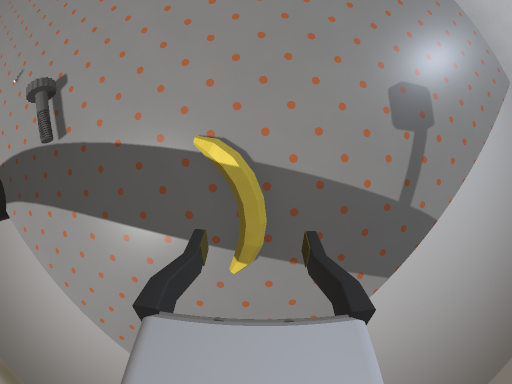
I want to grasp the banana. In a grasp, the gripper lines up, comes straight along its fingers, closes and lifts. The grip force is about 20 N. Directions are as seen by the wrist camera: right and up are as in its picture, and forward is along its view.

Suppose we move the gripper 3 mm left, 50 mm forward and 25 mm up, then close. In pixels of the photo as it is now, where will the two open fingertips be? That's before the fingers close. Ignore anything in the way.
(214, 205) and (290, 206)

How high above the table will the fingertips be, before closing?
18 mm

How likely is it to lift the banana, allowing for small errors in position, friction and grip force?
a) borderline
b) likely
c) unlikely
a

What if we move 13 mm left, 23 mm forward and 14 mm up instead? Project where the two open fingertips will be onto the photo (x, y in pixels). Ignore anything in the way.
(198, 219) and (284, 221)

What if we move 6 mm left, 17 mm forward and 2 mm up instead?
(204, 233) and (292, 235)

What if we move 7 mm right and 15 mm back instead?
(213, 243) and (316, 244)

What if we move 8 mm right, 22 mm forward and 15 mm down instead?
(221, 251) and (306, 251)
